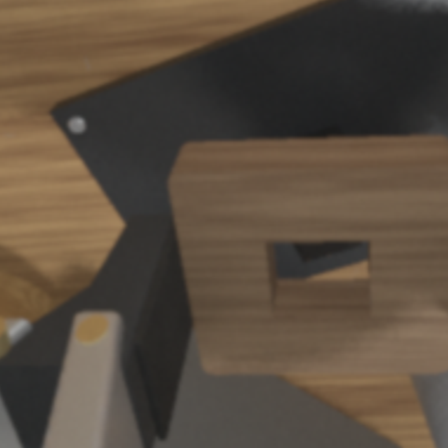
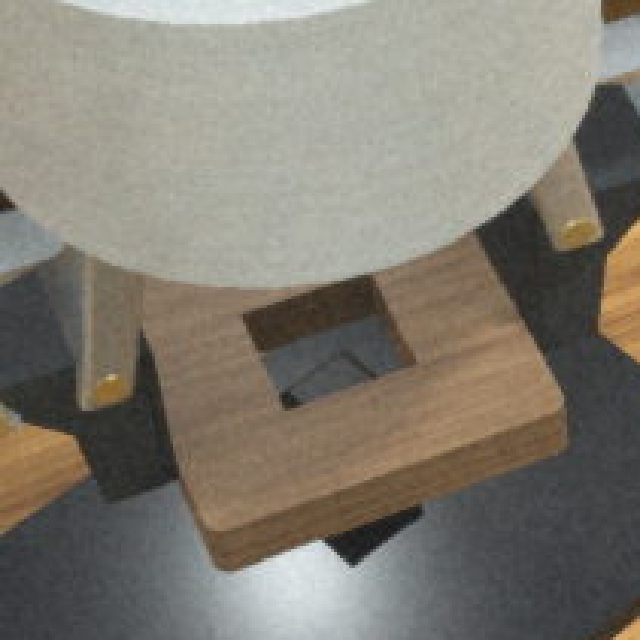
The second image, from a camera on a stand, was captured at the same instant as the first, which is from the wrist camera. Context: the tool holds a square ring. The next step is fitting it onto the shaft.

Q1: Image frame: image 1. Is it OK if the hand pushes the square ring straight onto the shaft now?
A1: Not yet. Roll the square ring 20° counterclockwise, as seen from its tail end. Then push it straight on.
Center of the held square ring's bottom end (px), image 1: (320, 243)
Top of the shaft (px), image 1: (320, 238)
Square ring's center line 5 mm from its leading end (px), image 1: (320, 263)
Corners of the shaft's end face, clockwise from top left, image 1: (289, 228), (332, 214), (349, 248), (308, 260)
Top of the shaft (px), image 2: (336, 391)
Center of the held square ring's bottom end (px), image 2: (335, 382)
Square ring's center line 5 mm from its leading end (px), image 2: (331, 359)
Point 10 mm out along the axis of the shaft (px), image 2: (328, 345)
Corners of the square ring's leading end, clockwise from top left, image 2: (104, 317), (441, 205), (573, 449), (219, 578)
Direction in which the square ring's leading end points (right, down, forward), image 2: [-0.03, 0.68, 0.74]
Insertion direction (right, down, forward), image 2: [-0.03, 0.68, 0.74]
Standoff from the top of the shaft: 1.7 mm
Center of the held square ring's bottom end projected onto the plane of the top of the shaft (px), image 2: (337, 390)
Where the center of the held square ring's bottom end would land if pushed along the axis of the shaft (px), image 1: (320, 237)
